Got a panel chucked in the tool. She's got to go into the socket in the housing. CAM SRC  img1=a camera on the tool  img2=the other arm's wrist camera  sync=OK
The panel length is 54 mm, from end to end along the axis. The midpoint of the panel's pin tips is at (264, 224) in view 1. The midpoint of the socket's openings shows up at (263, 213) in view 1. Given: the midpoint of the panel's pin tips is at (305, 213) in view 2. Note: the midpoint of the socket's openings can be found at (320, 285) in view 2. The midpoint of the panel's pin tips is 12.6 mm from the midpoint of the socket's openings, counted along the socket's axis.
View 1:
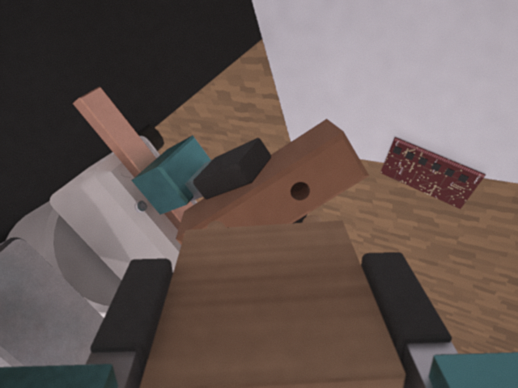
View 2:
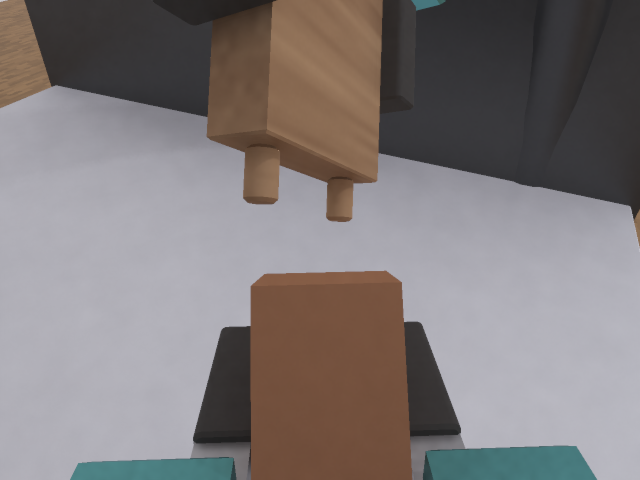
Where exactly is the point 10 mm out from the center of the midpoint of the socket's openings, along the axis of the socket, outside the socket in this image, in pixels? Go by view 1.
(266, 227)
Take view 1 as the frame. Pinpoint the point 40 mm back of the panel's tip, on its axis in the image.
(269, 334)
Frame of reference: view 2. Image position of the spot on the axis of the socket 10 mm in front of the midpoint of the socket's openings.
(318, 227)
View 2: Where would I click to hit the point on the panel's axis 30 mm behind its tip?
(311, 46)
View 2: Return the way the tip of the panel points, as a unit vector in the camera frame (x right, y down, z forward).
[-0.04, 1.00, -0.06]
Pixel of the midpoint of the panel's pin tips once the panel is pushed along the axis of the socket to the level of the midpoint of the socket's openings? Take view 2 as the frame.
(306, 285)
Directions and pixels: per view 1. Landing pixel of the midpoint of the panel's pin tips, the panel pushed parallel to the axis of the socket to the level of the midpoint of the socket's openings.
(261, 207)
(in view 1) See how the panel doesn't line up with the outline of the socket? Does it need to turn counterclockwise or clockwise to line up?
counterclockwise
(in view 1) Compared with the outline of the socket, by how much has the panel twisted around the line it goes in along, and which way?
Clockwise, 29°.
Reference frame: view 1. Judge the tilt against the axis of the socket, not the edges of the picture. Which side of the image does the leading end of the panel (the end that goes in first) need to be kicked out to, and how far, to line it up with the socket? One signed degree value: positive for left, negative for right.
4°
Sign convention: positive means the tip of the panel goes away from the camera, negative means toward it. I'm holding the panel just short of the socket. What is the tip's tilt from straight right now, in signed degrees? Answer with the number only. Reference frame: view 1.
-5
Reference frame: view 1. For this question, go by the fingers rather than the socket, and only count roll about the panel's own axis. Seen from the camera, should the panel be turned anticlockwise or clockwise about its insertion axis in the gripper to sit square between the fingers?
Clockwise
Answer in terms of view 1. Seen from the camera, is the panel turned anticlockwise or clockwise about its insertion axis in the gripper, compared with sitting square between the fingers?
Anticlockwise
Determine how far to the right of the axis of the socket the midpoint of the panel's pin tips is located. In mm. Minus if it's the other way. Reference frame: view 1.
-0.5
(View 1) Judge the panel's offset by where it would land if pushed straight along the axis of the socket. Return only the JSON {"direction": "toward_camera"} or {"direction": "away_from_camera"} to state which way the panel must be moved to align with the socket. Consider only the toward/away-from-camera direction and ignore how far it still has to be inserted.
{"direction": "away_from_camera"}
